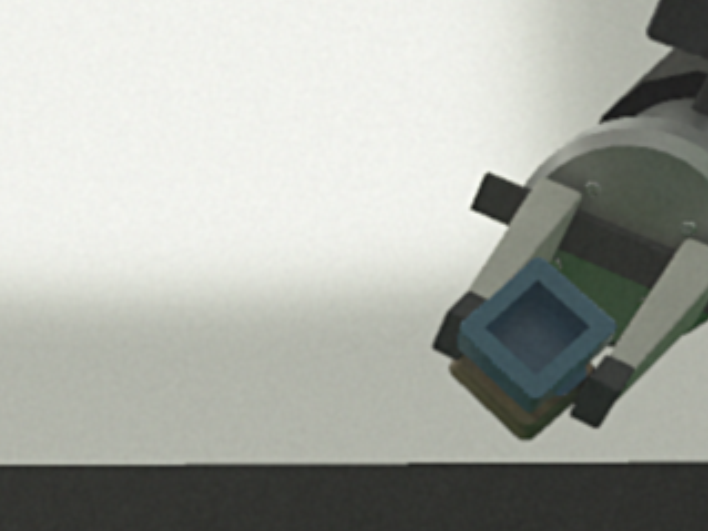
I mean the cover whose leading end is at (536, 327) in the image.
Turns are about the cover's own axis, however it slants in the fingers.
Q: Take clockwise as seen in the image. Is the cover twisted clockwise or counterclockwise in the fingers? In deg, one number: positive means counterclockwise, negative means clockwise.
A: -17
